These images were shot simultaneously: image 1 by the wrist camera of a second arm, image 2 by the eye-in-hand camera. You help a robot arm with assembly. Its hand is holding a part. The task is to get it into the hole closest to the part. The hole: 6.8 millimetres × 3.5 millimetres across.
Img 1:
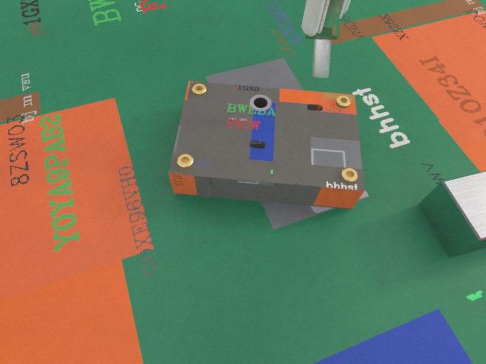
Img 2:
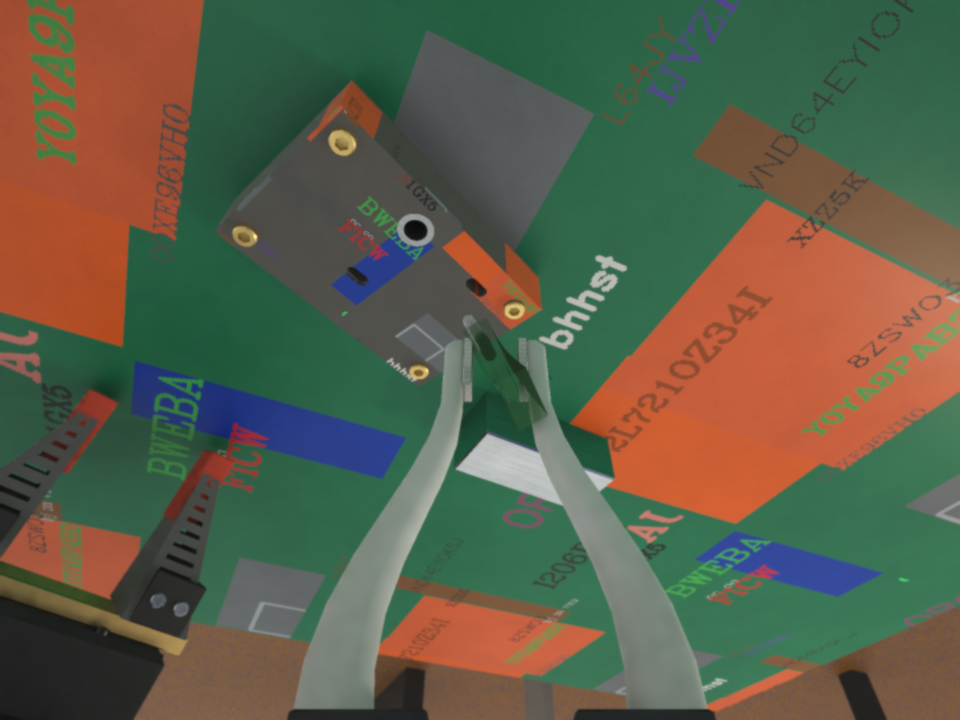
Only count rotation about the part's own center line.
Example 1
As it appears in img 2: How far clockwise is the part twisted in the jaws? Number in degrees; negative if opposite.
-24
